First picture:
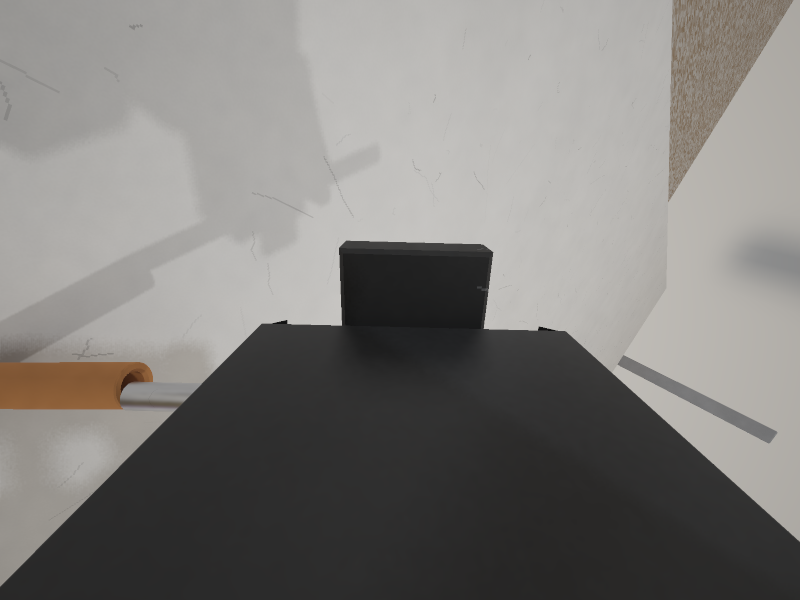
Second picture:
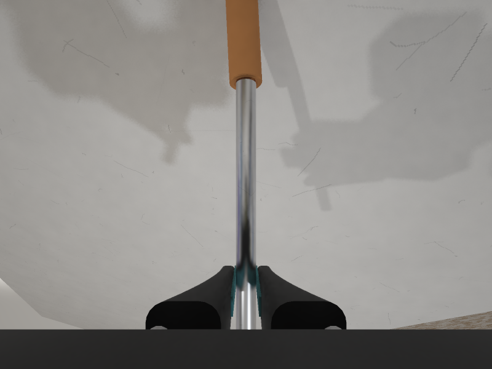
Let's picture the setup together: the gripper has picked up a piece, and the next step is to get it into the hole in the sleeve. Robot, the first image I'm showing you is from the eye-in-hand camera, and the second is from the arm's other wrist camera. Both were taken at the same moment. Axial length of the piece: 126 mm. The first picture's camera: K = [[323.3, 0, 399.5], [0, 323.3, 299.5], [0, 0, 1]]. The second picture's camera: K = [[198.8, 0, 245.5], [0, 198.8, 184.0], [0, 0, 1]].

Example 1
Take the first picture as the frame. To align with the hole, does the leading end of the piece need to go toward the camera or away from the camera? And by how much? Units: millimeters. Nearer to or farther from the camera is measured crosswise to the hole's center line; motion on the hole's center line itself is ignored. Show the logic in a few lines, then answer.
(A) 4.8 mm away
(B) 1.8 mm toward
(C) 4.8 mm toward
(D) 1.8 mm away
The first picture: tip at (131, 395), hole at (135, 385)
The second picture: tip at (246, 84), hole at (245, 83)
Let g be the gap along the axis, d the offset away from the first picture's camera, and s the offset downward in the first picture
s ≈ 3.5 mm
In the first picture it looks -0.5 mm out along the axis: 0.76 g + 0.65 d - 0.01 s = -0.5
In the second picture it looks 0.1 mm across the axis (right is positive): -0.6 d - 0.8 s = 0.1
Solving: g = 3.5 mm, d = -4.8 mm
Answer: A

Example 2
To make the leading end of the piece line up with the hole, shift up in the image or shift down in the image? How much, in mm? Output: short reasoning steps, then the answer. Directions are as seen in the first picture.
Tip at (131, 395), hole at (135, 385)
Gap along the axis ≈ 3.4 mm
Pushed straight in, it lands at (121, 395)
Its miss has a component of 10.8 px down in the image
Scale that way ≈ 3.12 px/mm
Offset = 10.8 / 3.12 = 3.5 mm
Answer: up, 3.5 mm
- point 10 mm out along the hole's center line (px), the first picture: (163, 385)
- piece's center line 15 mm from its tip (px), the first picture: (177, 397)
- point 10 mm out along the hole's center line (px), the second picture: (246, 103)
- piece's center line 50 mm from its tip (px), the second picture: (246, 192)
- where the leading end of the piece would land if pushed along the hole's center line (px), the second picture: (245, 76)
